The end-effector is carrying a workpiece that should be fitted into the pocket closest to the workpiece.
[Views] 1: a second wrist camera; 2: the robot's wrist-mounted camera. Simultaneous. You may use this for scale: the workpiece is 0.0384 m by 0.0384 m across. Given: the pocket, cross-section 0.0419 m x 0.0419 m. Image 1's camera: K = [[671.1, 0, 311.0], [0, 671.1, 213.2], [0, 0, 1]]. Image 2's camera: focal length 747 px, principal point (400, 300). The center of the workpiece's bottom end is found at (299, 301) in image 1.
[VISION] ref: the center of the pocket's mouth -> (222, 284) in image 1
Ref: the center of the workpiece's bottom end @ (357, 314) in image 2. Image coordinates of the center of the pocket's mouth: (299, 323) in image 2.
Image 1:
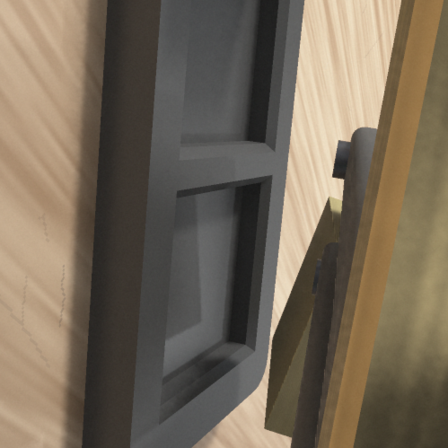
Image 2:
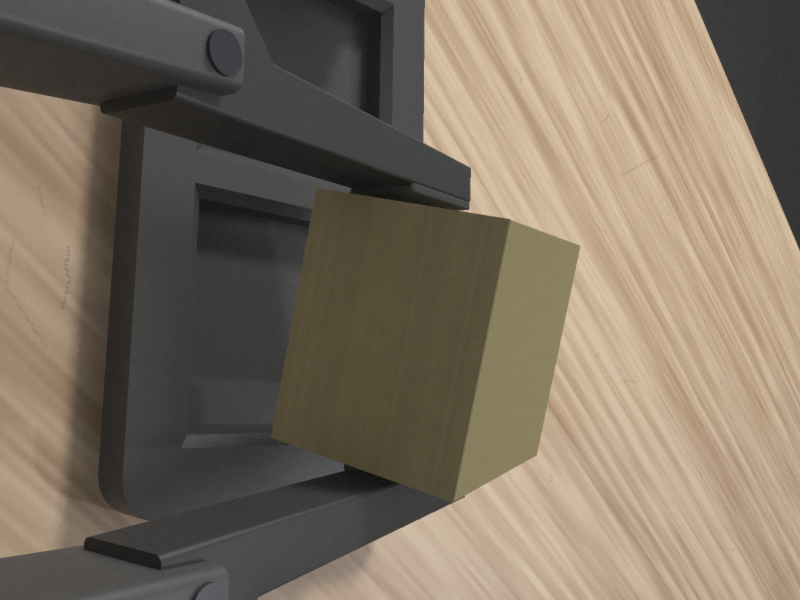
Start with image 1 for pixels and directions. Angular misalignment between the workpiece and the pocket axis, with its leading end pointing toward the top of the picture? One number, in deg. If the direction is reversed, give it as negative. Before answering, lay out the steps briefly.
Leading end at (299, 301)
10 mm back along its center line: (343, 316)
If it were straight, that would be at (344, 310)
The difference has a component of 6.1 px toward the bottom of the picture
At about 4.83 px/mm, that's 6.1 / 4.83 = 1.3 mm
Its tail end leans asin(1.3 / 10) = 7° that way, so its leading end points toward the top of the picture
=> 7
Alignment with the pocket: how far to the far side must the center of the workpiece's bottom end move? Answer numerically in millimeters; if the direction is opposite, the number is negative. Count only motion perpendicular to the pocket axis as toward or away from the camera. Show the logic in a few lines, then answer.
Image 1: leading end at (299, 301), pocket at (222, 284)
Image 2: leading end at (357, 314), pocket at (299, 323)
Let g be the gap along the axis, d the offset away from image 1's camera, and s the offset downward in image 1
s ≈ 0.0 mm
In image 1 it looks 16.4 mm out along the axis: 0.91 g + 0.41 d = 16.4
In image 2 it looks -0.2 mm across the axis (down is positive): 0.47 d + 0.88 s = -0.2
Solving: g = 18.2 mm, d = -0.4 mm
=> 0.4
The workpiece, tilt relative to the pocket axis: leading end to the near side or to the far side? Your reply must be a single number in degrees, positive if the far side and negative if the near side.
-25
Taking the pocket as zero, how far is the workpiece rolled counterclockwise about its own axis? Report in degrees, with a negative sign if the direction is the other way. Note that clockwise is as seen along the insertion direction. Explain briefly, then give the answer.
Across its leading end, its midline runs from (268, 377) to (332, 218)
Matched to the pocket, that would run from (268, 380) to (332, 217)
So it's rolled about 3° counterclockwise
=> 3
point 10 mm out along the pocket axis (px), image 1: (264, 293)
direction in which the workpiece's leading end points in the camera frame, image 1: [-0.93, -0.34, -0.11]
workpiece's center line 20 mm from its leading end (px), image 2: (461, 340)
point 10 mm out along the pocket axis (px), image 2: (330, 319)
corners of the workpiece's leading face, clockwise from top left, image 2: (315, 187), (425, 218), (388, 410), (270, 437)
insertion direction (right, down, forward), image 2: [-0.67, 0.09, 0.73]
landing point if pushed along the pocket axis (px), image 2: (296, 322)
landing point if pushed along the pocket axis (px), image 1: (221, 284)
